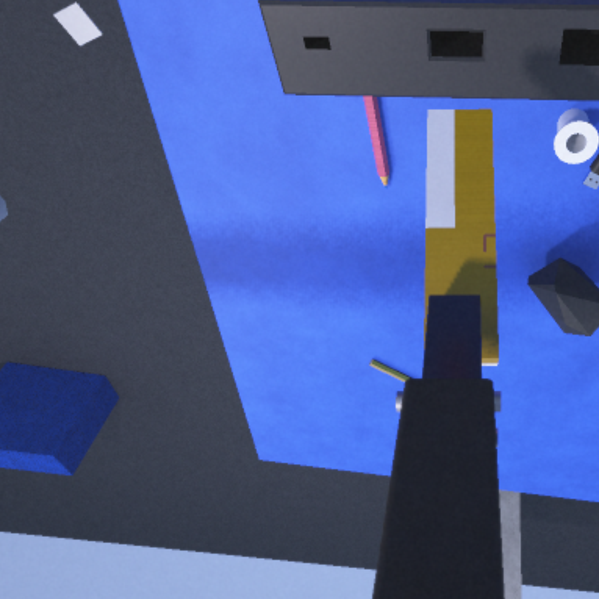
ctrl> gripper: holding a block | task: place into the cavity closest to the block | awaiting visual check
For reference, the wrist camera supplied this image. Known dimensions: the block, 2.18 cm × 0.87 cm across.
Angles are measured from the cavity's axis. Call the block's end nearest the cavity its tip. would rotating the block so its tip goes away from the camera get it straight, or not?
yes
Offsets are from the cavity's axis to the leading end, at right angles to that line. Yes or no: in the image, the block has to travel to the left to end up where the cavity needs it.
Yes
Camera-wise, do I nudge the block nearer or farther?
farther
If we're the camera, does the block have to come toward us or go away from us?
away from us
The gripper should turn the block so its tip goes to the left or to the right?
So the tip goes to the right.
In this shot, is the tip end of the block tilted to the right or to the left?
It's tilted to the left.
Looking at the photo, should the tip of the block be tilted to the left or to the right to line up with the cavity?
To the right.
